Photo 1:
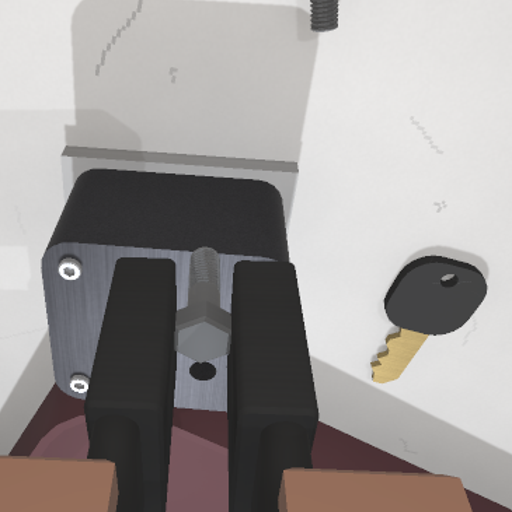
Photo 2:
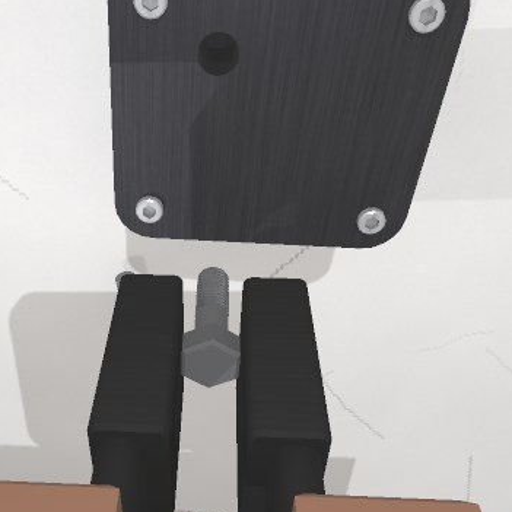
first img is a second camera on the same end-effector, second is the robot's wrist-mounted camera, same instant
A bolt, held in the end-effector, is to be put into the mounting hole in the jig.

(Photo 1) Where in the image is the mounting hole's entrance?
(202, 371)

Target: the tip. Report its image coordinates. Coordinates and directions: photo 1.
(205, 258)

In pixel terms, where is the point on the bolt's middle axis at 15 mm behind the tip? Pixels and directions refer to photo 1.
(203, 319)

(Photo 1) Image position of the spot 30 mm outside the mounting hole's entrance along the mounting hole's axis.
(195, 499)

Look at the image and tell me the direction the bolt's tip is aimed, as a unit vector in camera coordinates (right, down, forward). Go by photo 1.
[0.06, -0.64, 0.77]

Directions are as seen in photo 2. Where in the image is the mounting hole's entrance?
(218, 54)

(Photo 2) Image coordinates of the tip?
(213, 279)

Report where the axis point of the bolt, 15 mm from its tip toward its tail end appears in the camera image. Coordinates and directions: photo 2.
(211, 342)

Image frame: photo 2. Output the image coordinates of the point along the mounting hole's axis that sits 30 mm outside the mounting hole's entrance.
(221, 156)

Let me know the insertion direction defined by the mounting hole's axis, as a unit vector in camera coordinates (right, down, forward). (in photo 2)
[0.03, -0.65, 0.76]

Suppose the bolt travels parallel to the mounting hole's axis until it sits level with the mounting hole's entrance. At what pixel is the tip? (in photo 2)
(212, 256)

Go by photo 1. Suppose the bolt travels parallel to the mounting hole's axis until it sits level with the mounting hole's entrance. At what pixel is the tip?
(206, 238)

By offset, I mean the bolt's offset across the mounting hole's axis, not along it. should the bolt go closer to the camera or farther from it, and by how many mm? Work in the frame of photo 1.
farther from the camera, 32.2 mm

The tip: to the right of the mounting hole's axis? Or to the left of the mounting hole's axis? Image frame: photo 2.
left
